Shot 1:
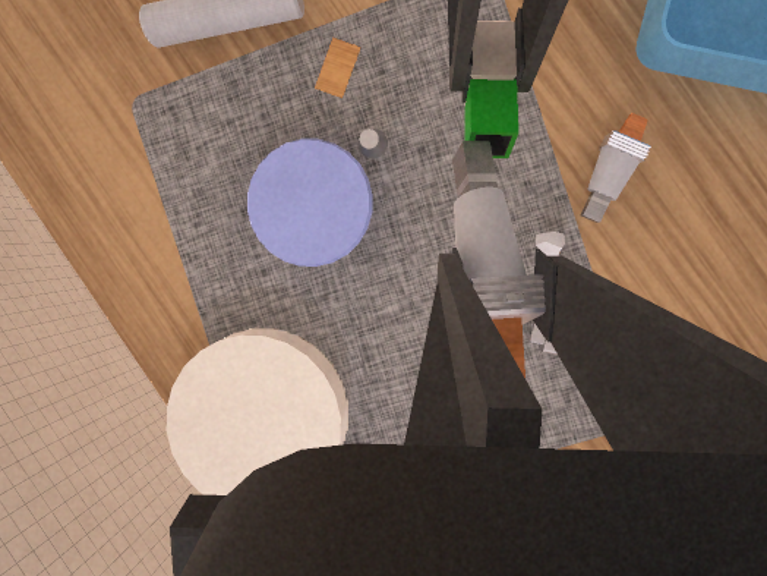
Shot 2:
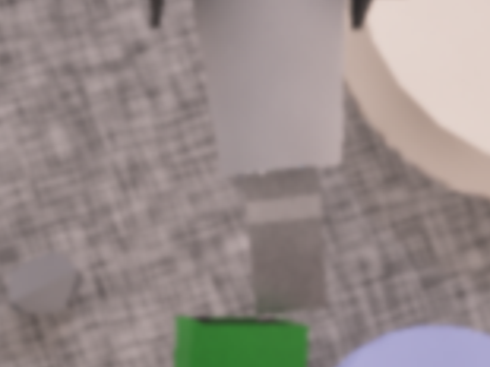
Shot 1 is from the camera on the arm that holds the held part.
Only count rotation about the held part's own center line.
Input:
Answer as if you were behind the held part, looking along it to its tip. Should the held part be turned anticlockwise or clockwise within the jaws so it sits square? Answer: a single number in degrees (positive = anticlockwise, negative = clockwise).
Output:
11

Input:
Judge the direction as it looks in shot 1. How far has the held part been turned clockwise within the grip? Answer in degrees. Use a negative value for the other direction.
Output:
11

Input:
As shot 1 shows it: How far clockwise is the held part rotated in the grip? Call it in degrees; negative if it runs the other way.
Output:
11
